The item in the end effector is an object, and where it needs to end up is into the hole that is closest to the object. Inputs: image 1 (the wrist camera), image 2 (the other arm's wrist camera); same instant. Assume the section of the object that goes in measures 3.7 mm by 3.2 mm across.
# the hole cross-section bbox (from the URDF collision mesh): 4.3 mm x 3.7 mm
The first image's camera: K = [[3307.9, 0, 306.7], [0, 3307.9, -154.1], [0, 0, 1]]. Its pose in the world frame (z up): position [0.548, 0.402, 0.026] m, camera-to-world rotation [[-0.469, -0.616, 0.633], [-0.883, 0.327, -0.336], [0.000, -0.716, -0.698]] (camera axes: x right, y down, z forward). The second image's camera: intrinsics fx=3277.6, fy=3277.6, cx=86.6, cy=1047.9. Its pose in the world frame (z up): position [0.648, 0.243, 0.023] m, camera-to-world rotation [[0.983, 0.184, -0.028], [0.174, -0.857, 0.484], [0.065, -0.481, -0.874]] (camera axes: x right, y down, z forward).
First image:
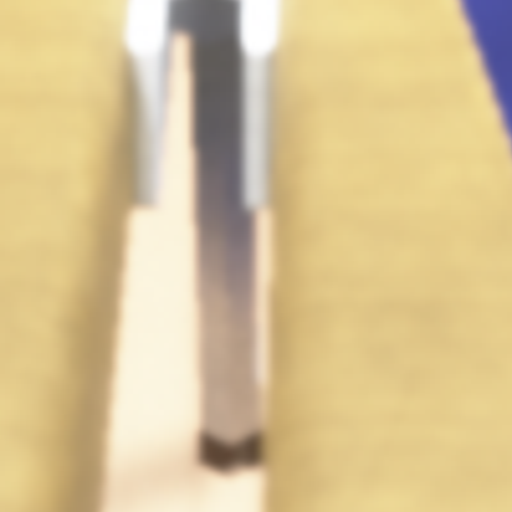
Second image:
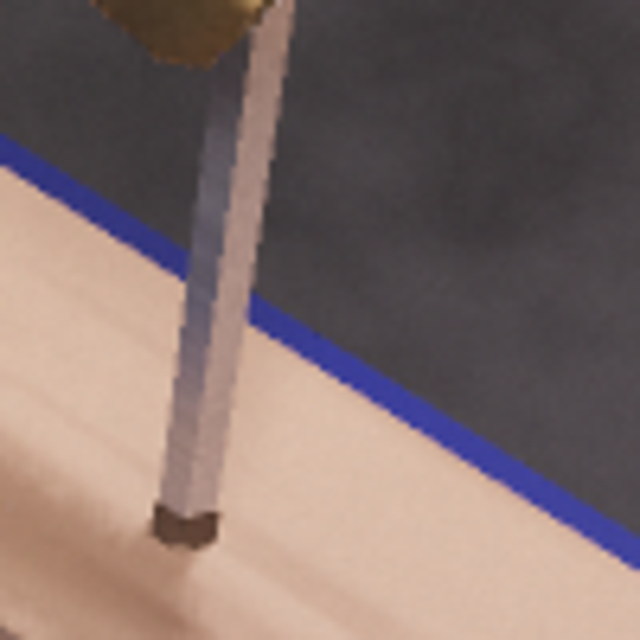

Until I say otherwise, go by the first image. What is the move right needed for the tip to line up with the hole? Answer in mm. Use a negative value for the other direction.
0.0
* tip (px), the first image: [230, 417]
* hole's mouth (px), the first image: [231, 447]
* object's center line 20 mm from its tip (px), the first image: [225, 175]
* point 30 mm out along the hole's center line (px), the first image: [220, 75]
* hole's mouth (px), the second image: [184, 524]
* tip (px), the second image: [189, 494]
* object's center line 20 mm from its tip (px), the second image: [225, 239]
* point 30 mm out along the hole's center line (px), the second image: [242, 129]
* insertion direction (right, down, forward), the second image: [-0.07, 0.48, 0.87]
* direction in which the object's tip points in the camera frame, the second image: [-0.06, 0.48, 0.87]
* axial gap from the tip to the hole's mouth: 2.6 mm
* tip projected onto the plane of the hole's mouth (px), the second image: [184, 524]
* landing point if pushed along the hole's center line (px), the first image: [231, 446]
